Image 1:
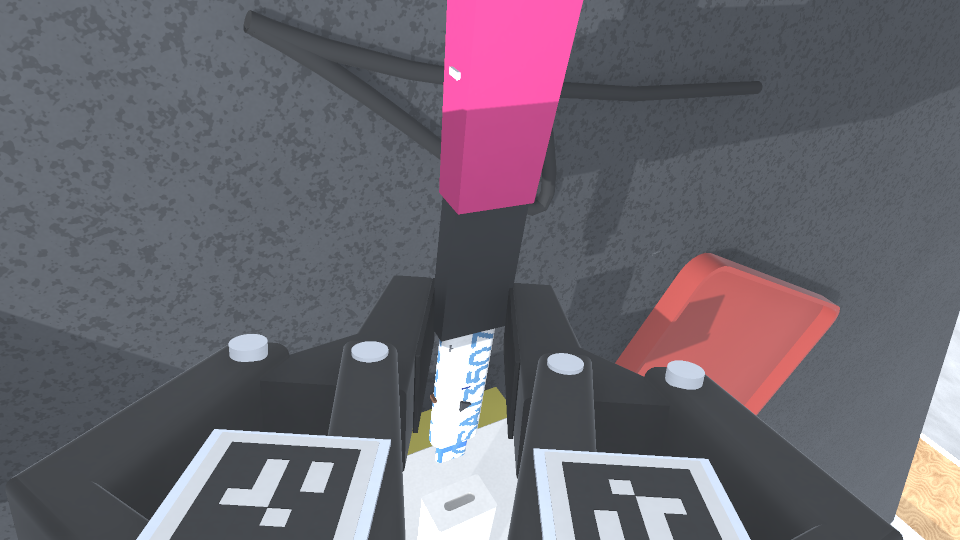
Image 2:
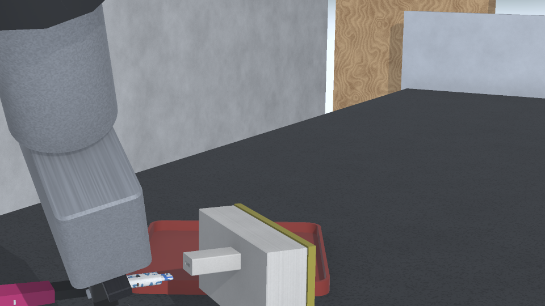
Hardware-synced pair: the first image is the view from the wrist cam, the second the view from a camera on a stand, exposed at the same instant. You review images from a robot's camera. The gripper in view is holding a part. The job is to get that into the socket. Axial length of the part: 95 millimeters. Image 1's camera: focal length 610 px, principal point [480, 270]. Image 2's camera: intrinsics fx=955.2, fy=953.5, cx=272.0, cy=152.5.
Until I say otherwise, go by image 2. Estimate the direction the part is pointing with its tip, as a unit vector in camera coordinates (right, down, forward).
[0.90, -0.07, 0.42]
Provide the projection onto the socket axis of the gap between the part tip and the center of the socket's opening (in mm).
9.2 mm
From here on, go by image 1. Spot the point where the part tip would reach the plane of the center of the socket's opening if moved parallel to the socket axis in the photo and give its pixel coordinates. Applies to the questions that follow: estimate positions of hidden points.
[446, 482]
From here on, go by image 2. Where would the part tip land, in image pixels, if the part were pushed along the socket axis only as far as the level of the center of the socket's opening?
[187, 274]
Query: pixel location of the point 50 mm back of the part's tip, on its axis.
[78, 288]
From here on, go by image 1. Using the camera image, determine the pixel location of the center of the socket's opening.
[459, 501]
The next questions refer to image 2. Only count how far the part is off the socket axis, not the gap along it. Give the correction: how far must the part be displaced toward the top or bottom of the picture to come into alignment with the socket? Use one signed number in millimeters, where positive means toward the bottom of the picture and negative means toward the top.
-5.5 mm
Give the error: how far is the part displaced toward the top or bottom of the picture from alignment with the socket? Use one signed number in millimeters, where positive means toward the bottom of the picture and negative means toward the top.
+5.5 mm
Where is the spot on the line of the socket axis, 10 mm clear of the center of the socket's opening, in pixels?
[169, 266]
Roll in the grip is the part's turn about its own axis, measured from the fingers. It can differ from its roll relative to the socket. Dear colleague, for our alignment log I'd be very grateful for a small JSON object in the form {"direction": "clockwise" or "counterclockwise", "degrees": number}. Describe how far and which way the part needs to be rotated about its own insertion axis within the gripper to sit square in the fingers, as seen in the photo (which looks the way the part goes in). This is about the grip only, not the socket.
{"direction": "clockwise", "degrees": 28.6}
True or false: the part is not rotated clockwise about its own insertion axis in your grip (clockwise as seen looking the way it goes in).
True
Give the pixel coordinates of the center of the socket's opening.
[187, 264]
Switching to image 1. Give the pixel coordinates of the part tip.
[450, 456]
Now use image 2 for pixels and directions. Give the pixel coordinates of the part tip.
[171, 276]
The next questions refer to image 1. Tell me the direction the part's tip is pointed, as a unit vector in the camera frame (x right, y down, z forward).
[-0.12, 0.81, 0.57]
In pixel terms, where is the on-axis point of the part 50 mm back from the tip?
[476, 268]
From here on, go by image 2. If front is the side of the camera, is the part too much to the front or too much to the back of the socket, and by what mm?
Too much to the back, 1.5 mm.
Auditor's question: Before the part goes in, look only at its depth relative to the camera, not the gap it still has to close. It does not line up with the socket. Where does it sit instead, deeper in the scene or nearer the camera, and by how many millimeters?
Deeper in the scene, 1.5 mm
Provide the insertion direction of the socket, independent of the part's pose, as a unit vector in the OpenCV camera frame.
[0.90, -0.07, 0.42]
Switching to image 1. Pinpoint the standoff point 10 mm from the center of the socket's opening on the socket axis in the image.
[464, 473]
